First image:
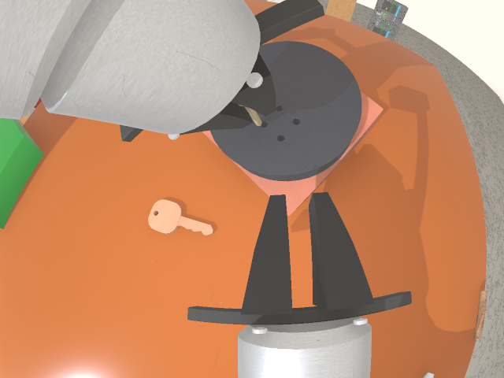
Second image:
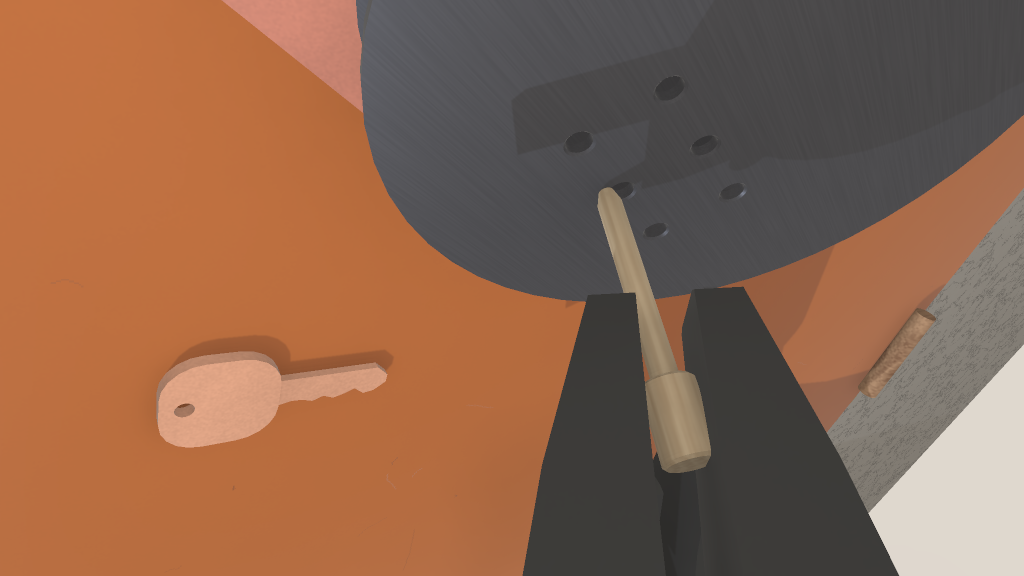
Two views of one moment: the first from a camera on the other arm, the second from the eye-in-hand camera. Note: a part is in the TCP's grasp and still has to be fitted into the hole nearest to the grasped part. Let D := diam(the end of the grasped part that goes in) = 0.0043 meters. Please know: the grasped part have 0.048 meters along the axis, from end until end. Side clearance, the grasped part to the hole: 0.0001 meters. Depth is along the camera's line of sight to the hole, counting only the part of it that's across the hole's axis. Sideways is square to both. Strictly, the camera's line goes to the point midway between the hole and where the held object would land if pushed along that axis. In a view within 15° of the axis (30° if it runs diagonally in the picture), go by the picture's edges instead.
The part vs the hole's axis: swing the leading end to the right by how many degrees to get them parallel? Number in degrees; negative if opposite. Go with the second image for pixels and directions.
-1
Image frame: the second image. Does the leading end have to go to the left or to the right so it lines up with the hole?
right
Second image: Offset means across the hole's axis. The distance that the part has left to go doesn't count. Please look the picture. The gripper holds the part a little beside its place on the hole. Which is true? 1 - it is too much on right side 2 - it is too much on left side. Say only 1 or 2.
2
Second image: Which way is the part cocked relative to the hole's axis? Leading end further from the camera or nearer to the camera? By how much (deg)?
2 deg nearer
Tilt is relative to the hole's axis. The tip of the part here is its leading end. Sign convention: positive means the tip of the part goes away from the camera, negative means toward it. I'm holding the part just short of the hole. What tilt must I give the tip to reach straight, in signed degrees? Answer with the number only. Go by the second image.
2
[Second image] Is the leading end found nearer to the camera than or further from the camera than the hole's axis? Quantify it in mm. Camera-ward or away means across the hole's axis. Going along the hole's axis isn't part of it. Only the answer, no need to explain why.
1.7 mm nearer
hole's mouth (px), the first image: (264, 124)
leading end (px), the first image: (259, 124)
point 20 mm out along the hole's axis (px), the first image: (256, 111)
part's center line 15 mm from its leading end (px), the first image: (254, 115)
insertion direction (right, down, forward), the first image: [0.26, 0.11, 0.96]
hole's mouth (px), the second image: (621, 192)
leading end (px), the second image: (606, 192)
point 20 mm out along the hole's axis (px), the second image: (654, 285)
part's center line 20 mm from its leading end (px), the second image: (636, 289)
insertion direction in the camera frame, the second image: [-0.17, -0.82, 0.54]
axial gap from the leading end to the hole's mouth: 0.2 mm
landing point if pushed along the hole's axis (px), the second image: (605, 191)
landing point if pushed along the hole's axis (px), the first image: (259, 124)
